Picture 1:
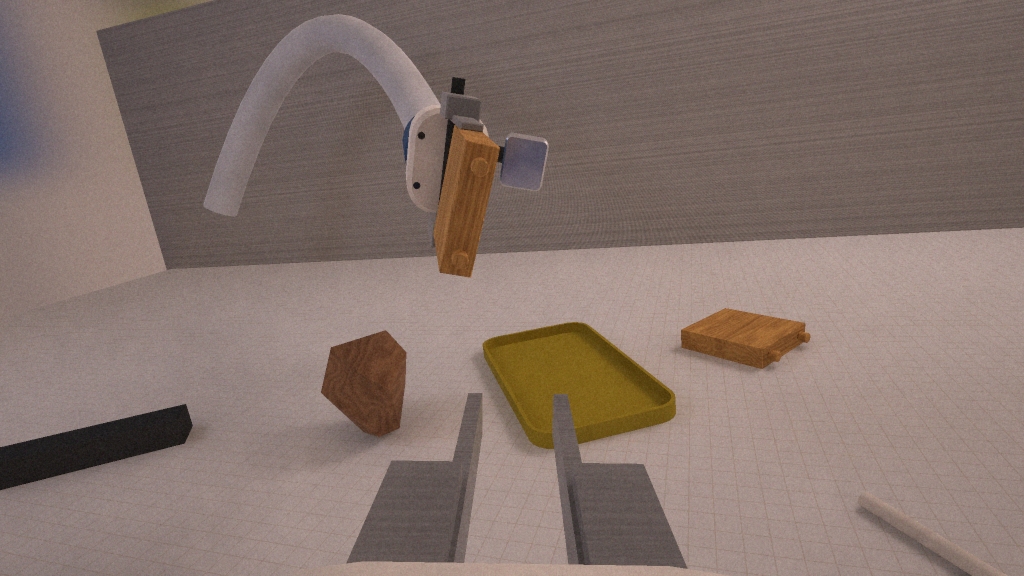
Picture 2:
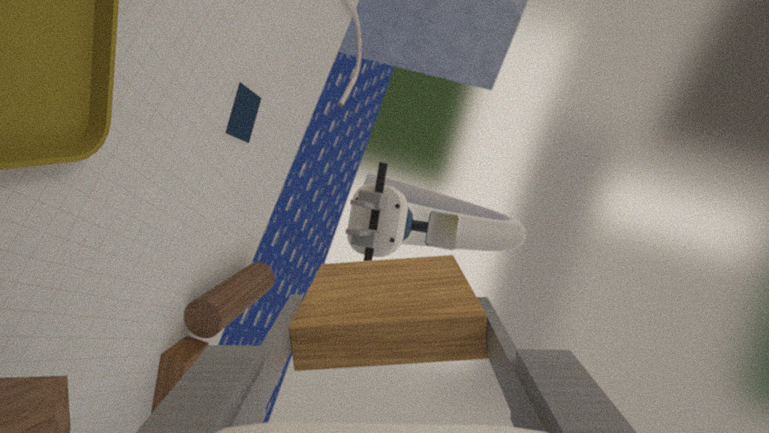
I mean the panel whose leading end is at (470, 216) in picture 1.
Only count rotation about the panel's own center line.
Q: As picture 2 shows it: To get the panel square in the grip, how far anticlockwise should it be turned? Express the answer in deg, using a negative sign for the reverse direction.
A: -5
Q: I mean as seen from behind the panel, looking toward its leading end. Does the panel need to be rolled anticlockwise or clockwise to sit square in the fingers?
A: Clockwise
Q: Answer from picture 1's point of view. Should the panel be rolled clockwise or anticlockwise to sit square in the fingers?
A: Anticlockwise
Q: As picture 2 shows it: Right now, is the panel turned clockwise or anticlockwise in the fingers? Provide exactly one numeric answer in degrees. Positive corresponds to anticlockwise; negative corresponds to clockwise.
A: 5
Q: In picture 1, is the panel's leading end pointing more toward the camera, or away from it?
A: Toward
